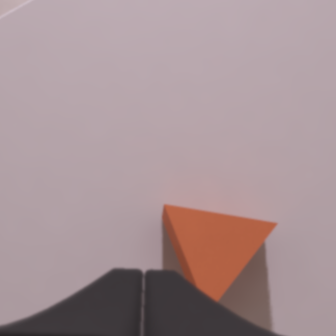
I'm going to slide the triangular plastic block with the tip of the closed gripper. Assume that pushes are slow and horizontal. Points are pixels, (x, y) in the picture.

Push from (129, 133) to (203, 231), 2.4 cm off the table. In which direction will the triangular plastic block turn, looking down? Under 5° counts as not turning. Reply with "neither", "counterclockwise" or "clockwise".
counterclockwise
